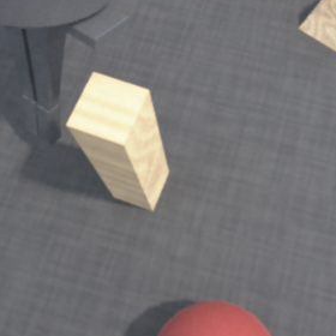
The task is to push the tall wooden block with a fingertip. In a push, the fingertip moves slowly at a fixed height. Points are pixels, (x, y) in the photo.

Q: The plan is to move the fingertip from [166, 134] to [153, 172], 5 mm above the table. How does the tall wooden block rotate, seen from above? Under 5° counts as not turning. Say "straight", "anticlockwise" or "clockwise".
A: clockwise
